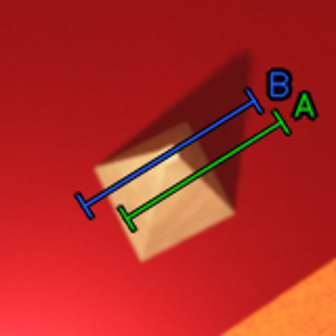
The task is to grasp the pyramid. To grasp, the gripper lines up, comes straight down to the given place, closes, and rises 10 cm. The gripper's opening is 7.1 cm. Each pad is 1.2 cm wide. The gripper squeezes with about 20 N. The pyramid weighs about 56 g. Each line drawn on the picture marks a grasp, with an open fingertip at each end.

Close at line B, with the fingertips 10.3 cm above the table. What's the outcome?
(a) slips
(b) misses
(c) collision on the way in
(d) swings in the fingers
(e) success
e
